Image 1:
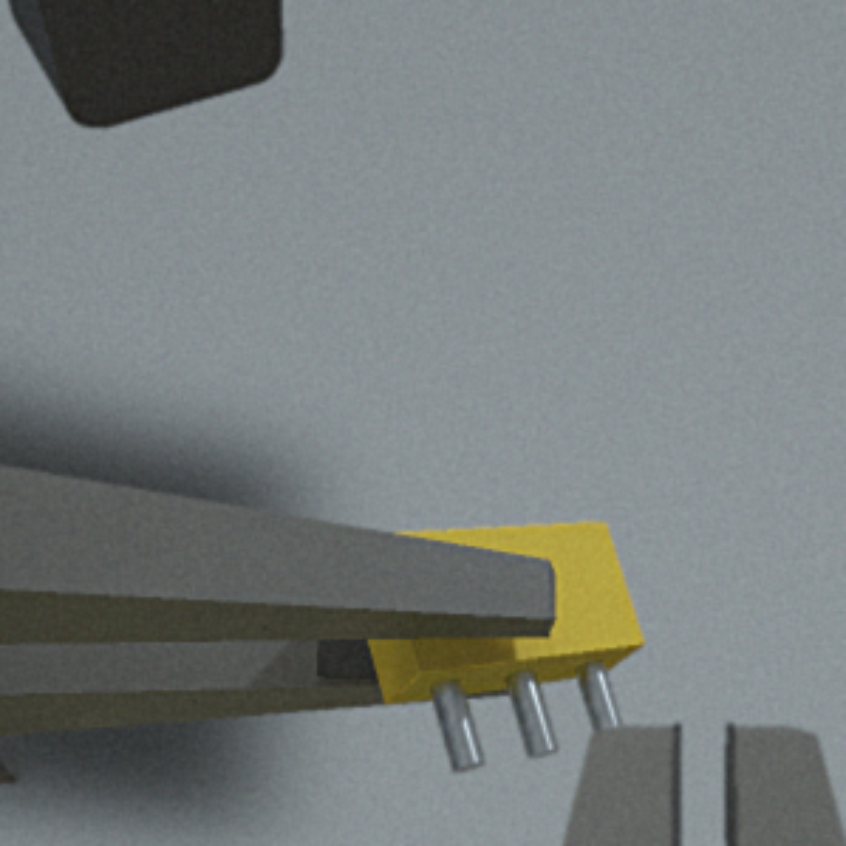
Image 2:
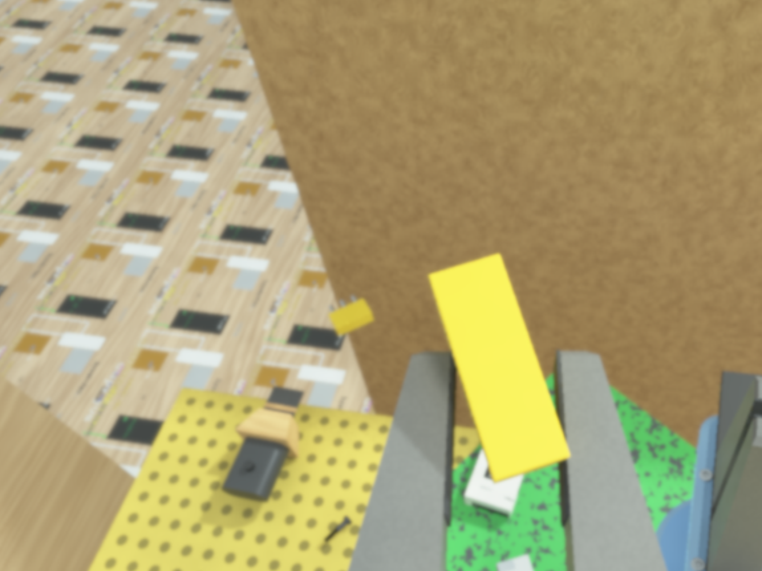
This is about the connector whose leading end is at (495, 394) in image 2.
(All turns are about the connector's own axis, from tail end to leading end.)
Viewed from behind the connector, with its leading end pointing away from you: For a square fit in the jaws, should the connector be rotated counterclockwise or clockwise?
clockwise
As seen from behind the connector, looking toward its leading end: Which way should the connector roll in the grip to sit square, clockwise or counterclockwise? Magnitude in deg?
18° clockwise
